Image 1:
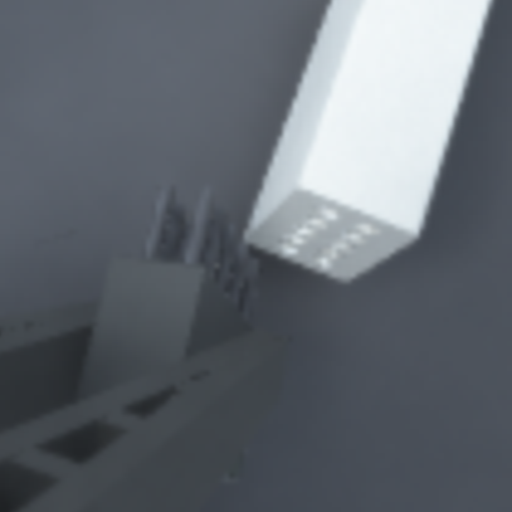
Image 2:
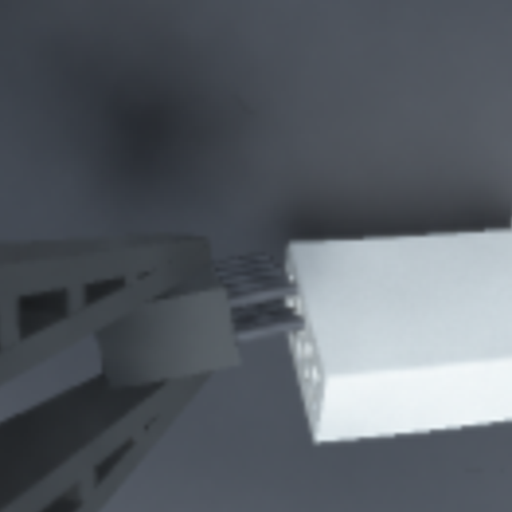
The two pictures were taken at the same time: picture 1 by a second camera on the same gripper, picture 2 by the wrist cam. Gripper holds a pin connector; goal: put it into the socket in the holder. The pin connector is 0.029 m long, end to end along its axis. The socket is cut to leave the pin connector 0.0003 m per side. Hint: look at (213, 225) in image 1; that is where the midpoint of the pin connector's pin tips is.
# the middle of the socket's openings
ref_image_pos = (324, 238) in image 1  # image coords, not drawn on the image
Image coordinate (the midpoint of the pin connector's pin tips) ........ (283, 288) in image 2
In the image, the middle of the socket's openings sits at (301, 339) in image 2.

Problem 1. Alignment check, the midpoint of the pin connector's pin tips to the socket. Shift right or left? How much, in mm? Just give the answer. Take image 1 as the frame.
right, 14 mm
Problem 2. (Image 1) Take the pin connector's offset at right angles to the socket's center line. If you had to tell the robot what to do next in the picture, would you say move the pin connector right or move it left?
I'd say move it right.
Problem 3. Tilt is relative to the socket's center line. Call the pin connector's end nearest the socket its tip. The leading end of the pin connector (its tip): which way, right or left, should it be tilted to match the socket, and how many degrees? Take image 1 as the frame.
Right, 6.8°
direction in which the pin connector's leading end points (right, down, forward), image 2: [0.95, -0.15, 0.28]
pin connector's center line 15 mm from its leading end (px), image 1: (186, 340)
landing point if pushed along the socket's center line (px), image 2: (313, 286)
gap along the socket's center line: 5 mm
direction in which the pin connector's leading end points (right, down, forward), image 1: [0.16, -0.83, 0.53]
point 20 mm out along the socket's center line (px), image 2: (176, 346)
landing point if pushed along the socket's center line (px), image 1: (225, 192)
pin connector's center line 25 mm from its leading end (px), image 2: (118, 321)
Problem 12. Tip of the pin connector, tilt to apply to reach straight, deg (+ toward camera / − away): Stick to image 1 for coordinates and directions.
5.3°
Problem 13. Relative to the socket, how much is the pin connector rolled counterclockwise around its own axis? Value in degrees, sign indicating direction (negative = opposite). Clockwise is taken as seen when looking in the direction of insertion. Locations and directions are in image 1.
30.1
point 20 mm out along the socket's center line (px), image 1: (274, 385)
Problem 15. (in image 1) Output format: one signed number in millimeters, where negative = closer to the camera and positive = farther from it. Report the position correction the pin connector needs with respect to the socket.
4
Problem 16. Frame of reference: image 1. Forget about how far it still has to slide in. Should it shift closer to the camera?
No
